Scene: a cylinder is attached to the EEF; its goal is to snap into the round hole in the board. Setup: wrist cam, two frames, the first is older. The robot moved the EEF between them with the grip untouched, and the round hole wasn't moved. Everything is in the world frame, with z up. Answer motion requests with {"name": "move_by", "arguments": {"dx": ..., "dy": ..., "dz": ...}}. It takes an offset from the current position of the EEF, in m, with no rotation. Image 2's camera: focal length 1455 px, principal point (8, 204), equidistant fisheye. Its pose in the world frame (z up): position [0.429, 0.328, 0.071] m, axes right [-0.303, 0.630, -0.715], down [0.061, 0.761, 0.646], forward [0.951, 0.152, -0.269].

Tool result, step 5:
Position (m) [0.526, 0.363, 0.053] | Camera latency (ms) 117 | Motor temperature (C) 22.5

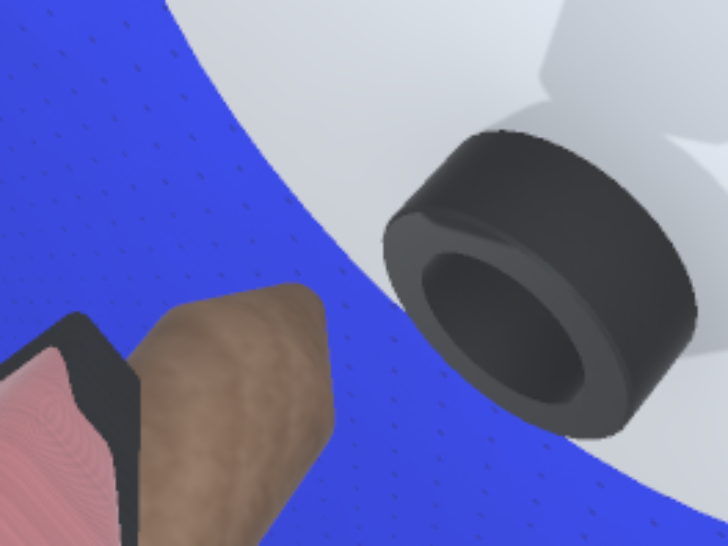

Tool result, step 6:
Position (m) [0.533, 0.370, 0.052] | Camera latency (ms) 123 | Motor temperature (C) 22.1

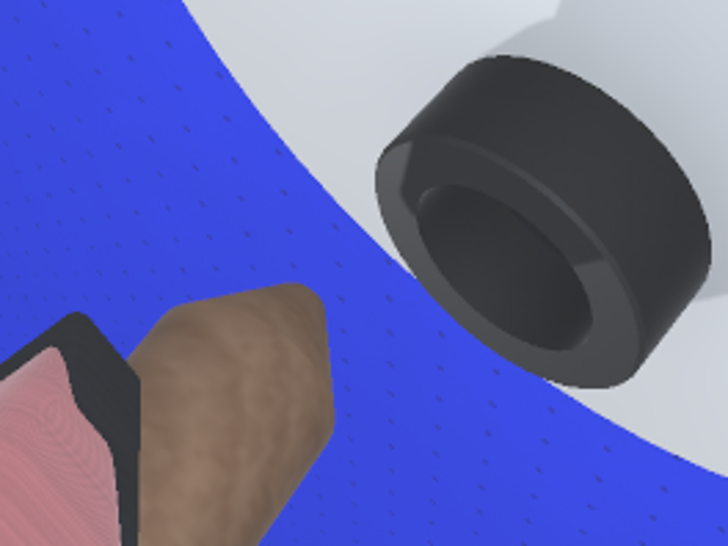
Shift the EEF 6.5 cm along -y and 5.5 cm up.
{"name": "move_by", "arguments": {"dx": 0.000, "dy": -0.065, "dz": 0.055}}
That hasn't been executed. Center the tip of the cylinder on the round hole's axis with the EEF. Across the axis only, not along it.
{"name": "move_by", "arguments": {"dx": -0.015, "dy": 0.005, "dz": 0.000}}
